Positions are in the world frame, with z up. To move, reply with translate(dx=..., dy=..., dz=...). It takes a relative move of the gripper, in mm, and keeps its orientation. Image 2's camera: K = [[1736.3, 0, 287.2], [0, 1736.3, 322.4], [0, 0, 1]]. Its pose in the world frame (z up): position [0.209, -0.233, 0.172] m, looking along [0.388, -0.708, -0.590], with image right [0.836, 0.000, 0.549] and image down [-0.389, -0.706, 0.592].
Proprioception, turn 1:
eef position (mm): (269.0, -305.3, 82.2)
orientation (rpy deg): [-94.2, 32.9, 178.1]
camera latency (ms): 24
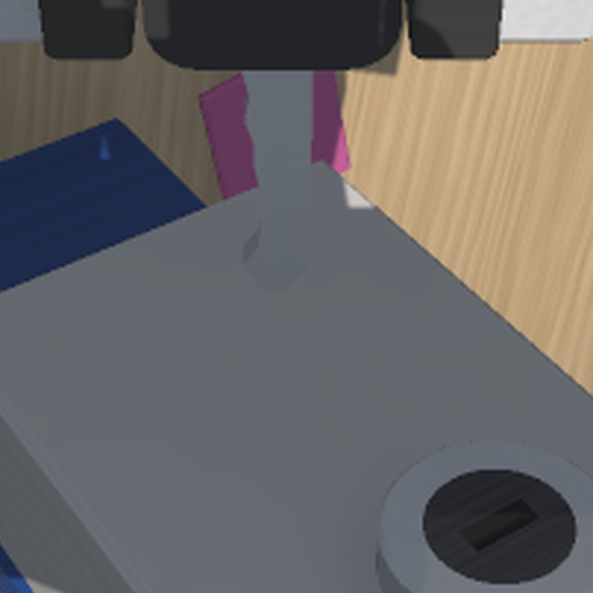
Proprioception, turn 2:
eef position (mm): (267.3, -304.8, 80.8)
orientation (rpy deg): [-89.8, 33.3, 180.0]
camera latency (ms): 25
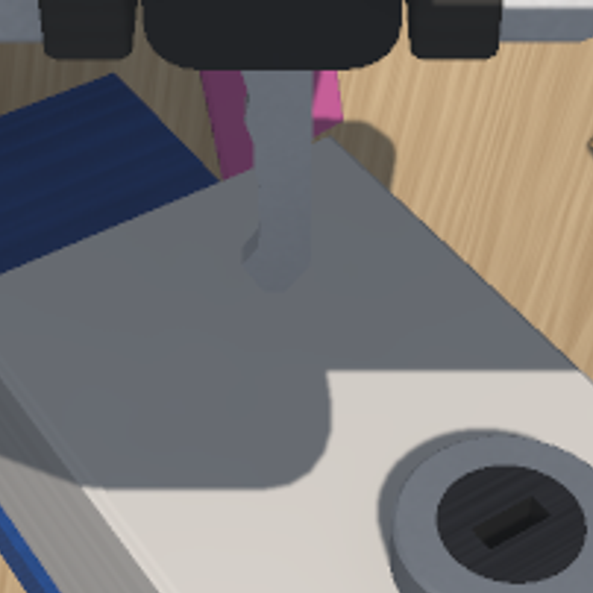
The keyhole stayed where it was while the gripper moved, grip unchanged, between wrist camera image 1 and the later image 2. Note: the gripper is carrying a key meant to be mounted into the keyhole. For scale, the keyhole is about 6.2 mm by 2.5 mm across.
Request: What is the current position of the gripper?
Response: (267.3, -304.8, 80.8)
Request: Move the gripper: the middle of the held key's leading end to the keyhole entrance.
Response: translate(dx=4.5, dy=-6.9, dz=27.8)
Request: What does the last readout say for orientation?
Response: [-89.8, 33.3, 180.0]
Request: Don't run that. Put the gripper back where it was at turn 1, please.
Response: translate(dx=1.7, dy=-0.5, dz=1.4)
